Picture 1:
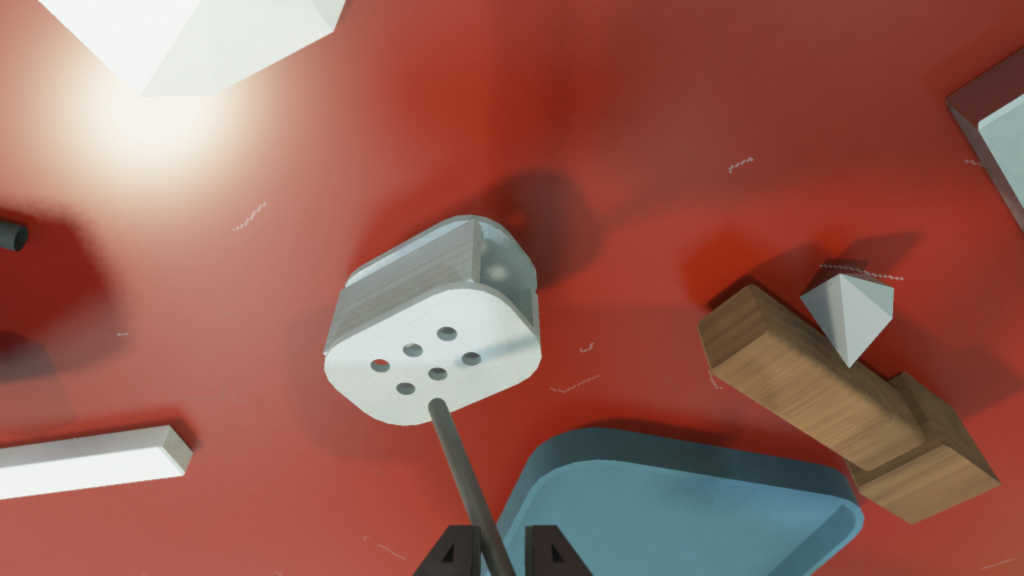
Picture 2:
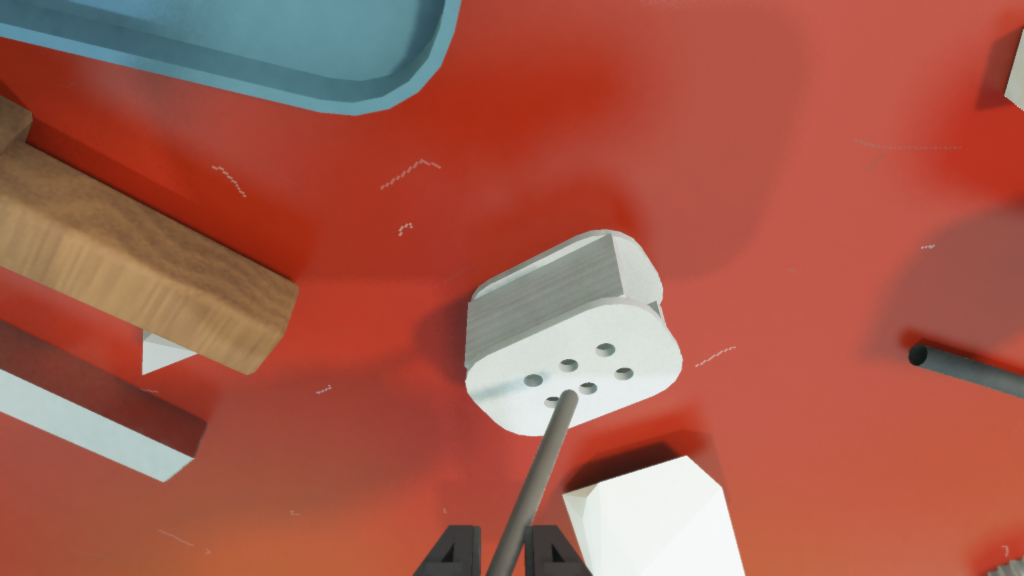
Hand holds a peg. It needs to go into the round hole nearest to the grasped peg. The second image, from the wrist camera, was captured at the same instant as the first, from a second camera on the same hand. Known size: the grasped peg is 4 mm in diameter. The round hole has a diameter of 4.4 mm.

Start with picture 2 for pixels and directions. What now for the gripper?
Tilt the peg's tail end 21 degrees right and 3 degrees farther from the camera, pivoting on its tip. Then slide it straight in.
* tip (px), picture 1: (434, 400)
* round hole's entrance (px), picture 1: (437, 374)
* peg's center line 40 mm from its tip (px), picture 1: (501, 570)
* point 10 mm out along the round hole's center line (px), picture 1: (434, 409)
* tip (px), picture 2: (571, 392)
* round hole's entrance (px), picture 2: (568, 365)
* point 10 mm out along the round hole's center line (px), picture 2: (572, 401)
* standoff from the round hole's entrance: 7.5 mm
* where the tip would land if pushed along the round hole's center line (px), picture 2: (569, 365)
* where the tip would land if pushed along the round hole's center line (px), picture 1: (437, 374)
